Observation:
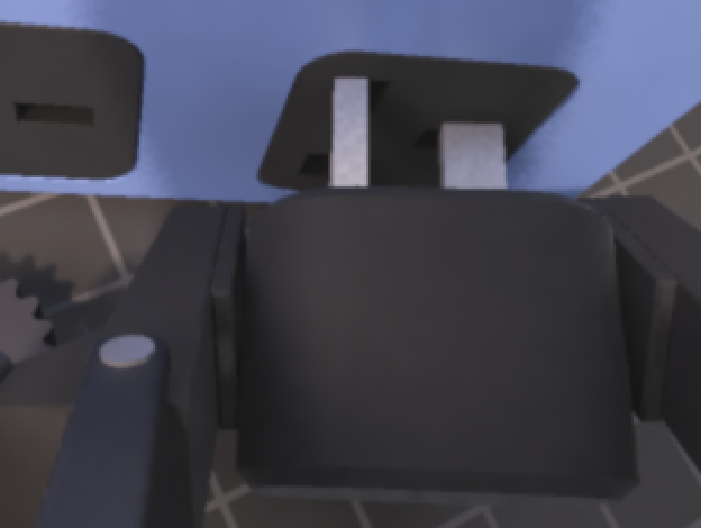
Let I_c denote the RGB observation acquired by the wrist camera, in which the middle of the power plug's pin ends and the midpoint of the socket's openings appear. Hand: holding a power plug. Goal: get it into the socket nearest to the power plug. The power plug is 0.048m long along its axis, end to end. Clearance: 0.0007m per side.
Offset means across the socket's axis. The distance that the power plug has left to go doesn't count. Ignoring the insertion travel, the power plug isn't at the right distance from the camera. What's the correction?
Move it farther from the camera.
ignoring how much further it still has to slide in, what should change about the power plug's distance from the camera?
make it farther
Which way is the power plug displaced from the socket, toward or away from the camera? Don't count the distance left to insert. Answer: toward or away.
toward
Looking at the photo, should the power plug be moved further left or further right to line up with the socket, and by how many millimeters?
Further left, 2.0 mm
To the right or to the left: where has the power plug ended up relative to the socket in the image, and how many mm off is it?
To the right, 2.0 mm
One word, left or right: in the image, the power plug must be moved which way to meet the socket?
left
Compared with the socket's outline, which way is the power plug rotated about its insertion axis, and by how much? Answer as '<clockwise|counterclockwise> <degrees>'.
counterclockwise 13
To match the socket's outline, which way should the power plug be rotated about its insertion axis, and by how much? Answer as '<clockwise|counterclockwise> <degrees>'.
clockwise 13
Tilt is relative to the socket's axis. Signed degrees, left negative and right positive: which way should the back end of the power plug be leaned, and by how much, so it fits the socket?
+4°
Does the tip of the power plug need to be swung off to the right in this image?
No.
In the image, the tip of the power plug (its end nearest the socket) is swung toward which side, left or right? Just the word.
right
